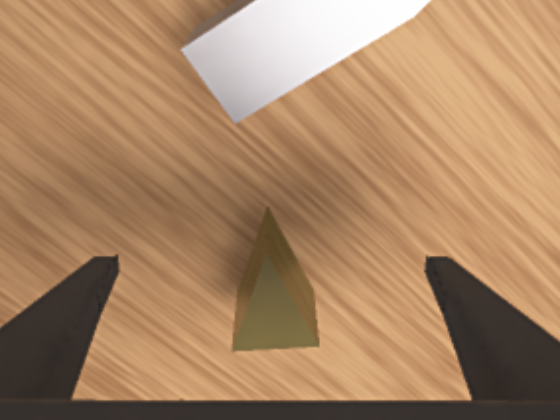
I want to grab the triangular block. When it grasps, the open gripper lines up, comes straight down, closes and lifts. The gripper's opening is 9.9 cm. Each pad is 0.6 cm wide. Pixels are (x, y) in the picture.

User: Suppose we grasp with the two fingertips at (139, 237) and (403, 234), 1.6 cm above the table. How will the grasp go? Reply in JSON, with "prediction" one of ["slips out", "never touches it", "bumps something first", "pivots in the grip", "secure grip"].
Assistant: {"prediction": "secure grip"}
